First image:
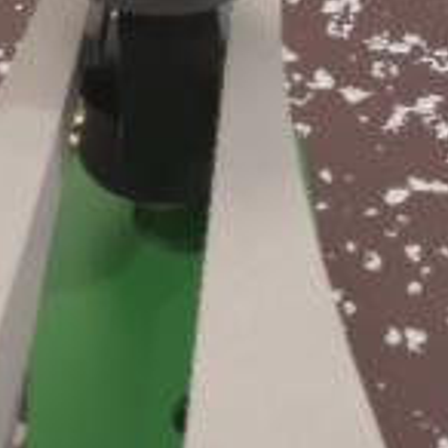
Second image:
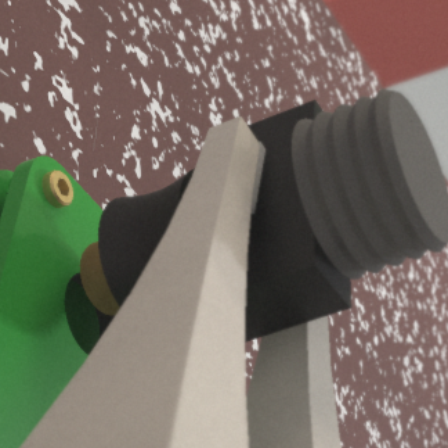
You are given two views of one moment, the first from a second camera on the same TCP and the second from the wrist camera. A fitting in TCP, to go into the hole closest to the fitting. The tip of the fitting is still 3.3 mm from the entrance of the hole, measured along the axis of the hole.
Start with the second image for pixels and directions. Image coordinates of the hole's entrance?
(92, 315)

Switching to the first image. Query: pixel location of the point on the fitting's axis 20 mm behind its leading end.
(162, 65)

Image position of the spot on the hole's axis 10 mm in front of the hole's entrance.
(189, 161)

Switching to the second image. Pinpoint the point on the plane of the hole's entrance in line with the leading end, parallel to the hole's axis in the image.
(83, 286)

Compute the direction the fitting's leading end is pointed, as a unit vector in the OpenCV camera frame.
[-0.91, 0.32, 0.26]

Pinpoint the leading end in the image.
(103, 280)

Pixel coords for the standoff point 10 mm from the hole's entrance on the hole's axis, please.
(151, 297)

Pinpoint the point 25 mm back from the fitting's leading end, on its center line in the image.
(250, 227)

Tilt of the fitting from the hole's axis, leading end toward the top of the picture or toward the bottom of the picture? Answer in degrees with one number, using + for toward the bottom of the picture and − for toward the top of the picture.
2

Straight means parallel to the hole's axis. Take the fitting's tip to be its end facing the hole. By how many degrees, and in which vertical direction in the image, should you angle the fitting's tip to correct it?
2° up

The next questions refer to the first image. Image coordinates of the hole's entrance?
(184, 213)

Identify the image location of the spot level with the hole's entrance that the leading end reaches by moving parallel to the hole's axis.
(160, 194)

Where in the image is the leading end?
(161, 177)

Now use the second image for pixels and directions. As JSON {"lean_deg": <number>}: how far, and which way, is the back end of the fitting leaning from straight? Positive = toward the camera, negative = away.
{"lean_deg": 2}

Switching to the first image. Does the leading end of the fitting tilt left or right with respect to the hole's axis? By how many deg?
3° right

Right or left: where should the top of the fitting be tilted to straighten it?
right
